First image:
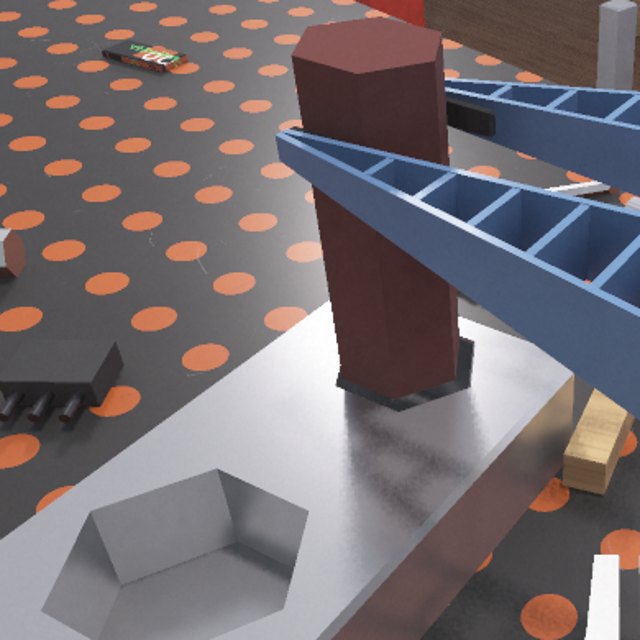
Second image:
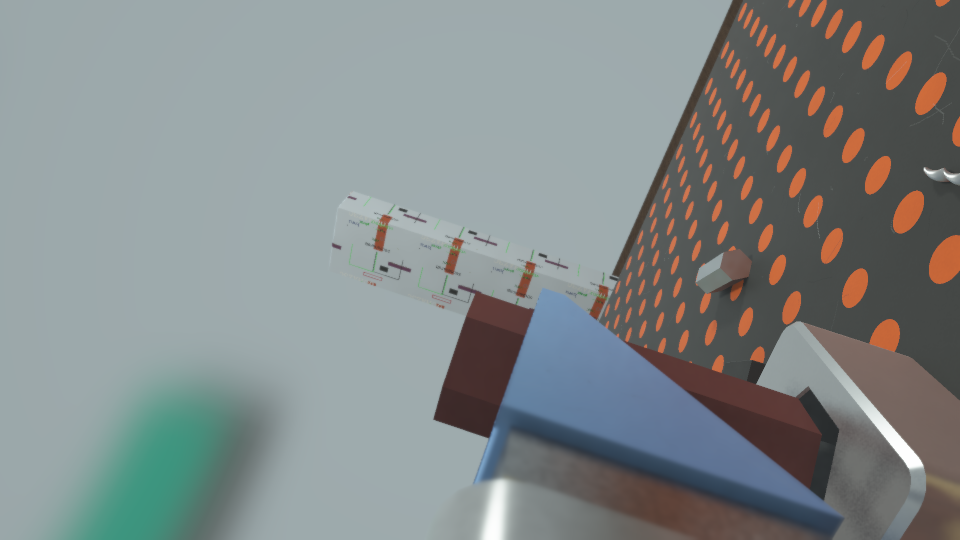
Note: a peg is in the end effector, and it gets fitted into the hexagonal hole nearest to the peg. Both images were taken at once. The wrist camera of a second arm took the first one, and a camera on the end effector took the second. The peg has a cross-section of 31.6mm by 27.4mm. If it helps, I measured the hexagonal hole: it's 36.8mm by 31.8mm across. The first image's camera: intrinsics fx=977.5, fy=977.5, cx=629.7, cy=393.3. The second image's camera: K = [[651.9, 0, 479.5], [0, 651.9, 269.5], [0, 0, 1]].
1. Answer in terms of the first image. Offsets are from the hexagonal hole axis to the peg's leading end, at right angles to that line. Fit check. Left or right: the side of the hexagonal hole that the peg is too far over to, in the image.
Left
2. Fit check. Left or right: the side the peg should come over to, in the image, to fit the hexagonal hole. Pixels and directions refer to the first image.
Right
